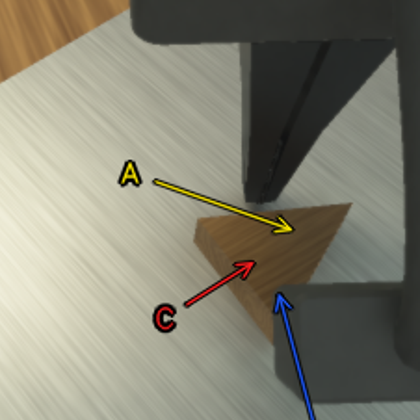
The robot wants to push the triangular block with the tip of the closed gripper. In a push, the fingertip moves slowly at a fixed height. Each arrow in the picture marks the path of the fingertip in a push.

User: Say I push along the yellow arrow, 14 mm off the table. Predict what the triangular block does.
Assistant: It slides, and turns clockwise by about 5° (seen from above).

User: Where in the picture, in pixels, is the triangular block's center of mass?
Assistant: [273, 257]
